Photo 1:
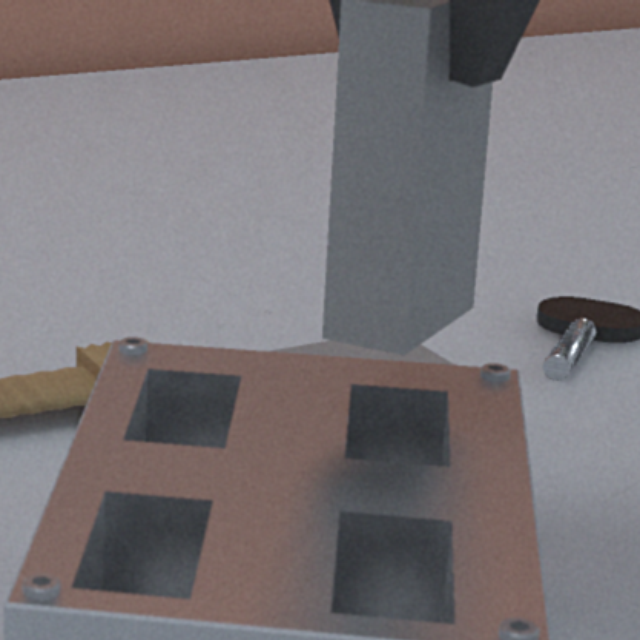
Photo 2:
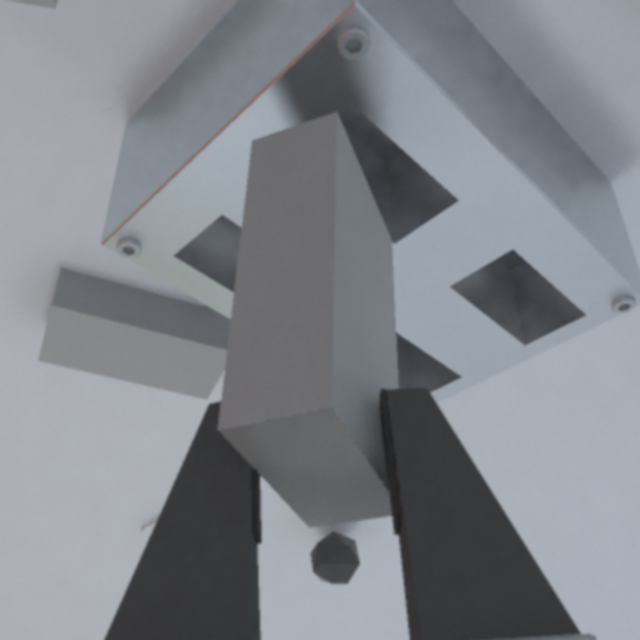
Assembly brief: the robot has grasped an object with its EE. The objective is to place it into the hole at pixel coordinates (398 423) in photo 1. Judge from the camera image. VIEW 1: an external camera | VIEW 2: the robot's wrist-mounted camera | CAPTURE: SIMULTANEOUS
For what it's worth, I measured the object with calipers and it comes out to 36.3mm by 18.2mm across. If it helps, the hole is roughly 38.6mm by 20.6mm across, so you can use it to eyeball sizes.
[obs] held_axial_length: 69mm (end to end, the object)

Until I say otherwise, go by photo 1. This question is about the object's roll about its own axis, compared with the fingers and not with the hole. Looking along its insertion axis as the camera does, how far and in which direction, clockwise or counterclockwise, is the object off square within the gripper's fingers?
It's 19° counterclockwise off square in the fingers.
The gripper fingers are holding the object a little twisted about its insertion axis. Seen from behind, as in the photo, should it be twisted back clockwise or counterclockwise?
Clockwise
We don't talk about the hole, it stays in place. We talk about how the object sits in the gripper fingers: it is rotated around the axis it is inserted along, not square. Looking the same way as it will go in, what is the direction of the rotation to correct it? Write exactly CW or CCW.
CW
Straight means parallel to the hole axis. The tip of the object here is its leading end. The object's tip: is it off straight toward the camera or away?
Toward, by 2°.
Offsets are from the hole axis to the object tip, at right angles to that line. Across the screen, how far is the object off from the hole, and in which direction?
2 mm to the left
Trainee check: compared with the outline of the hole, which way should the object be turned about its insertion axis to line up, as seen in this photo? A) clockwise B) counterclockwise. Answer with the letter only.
B
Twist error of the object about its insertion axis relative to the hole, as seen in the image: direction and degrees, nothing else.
clockwise 23°
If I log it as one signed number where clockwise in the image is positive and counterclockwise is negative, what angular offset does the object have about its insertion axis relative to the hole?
23°
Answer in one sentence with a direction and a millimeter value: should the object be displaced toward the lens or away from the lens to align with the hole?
It should be displaced 16 mm toward the lens.
